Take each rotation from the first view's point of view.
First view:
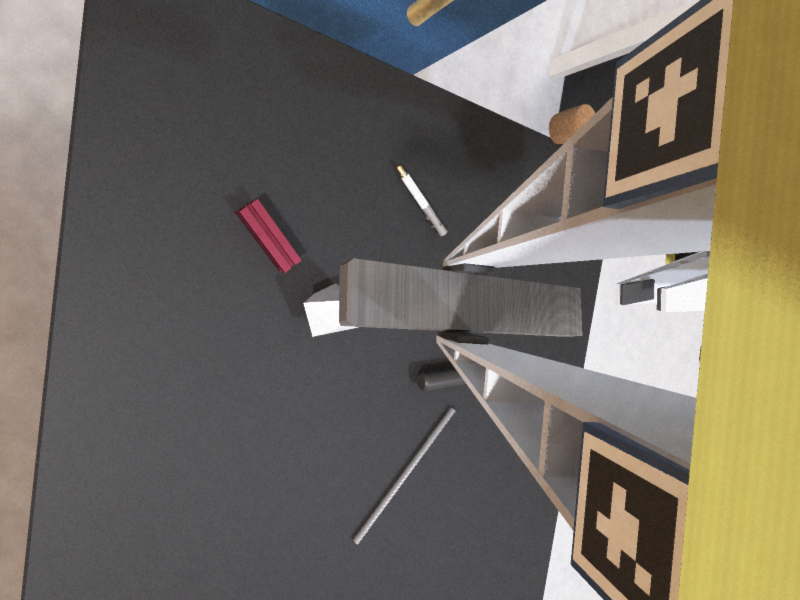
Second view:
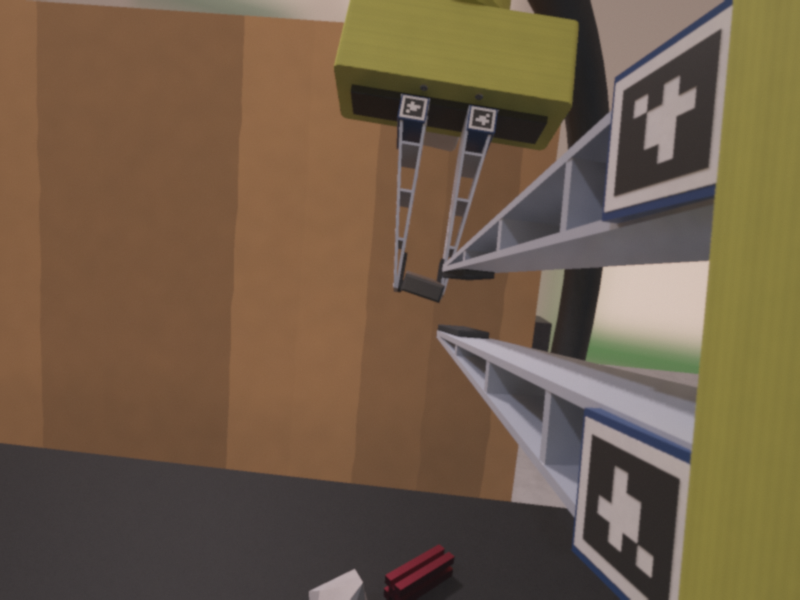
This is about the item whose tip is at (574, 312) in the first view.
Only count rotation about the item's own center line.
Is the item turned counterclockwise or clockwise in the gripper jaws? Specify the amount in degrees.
counterclockwise, 9.0°

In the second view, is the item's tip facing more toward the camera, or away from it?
toward
